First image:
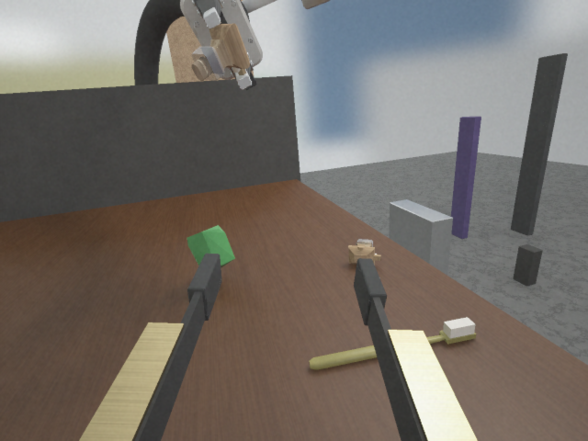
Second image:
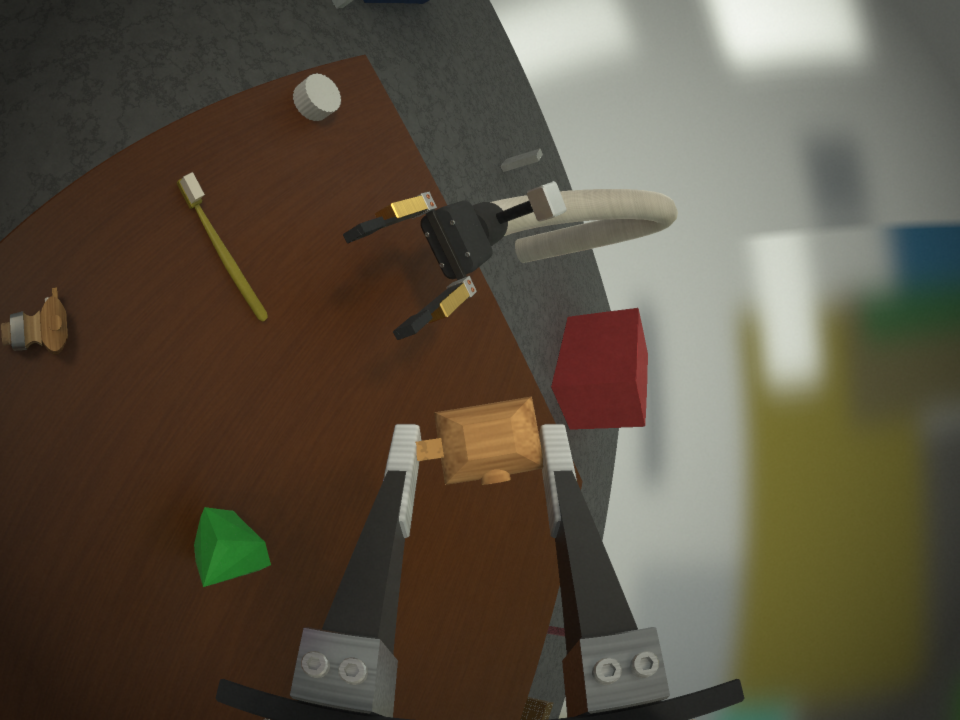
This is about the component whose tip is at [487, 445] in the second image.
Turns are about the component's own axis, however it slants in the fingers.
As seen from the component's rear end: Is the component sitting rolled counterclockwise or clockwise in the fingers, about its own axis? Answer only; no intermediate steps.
counterclockwise
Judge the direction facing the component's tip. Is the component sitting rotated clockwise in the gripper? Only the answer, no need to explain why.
yes
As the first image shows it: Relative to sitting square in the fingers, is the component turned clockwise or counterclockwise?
clockwise
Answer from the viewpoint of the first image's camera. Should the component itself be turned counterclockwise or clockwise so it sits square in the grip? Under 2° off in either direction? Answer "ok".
counterclockwise
